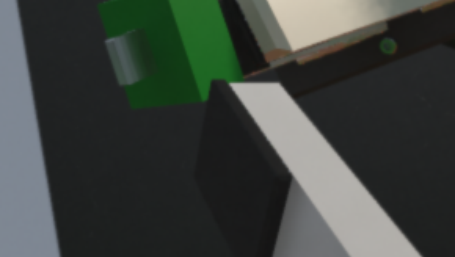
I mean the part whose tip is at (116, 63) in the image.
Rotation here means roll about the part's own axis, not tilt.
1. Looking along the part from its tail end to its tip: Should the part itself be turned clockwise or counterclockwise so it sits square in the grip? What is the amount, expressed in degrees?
13° clockwise
